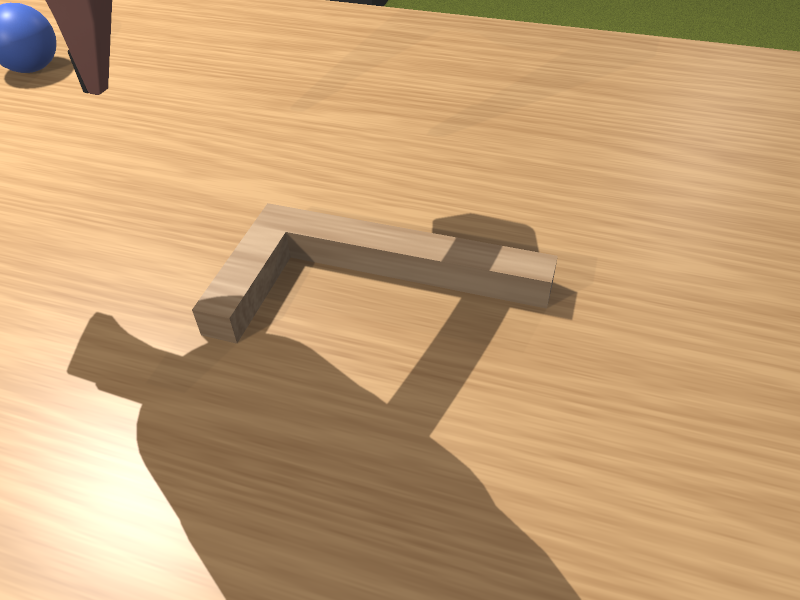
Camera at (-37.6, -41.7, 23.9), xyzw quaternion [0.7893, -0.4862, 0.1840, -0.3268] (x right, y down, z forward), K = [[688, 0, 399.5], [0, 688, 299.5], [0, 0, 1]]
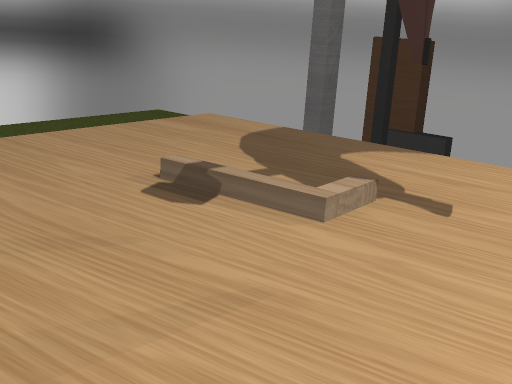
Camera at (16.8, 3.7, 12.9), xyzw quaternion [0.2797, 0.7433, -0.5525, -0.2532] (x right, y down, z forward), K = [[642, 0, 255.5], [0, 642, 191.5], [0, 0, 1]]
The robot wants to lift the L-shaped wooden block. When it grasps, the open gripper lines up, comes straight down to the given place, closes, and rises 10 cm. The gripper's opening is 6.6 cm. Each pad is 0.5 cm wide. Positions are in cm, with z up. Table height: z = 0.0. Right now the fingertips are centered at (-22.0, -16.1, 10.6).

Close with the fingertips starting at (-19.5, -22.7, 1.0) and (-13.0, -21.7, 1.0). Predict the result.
A finger hits the L-shaped wooden block on the way in.
